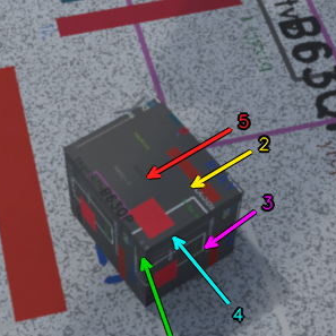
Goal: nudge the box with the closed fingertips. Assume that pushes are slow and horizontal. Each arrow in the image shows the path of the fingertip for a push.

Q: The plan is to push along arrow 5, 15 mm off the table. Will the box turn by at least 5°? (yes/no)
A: yes
